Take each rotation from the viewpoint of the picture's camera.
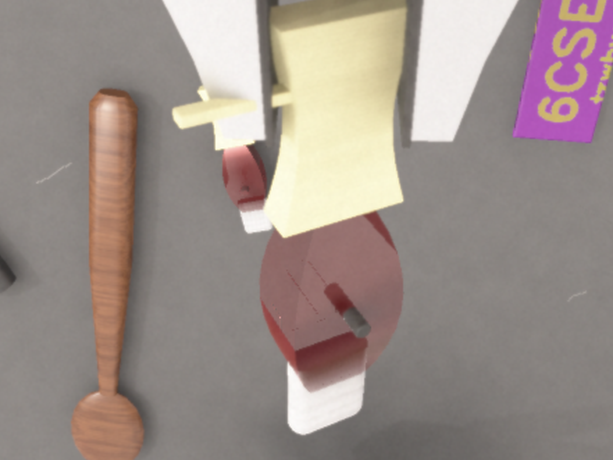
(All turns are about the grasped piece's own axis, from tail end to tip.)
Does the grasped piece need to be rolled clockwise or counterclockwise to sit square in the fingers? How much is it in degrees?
29° clockwise
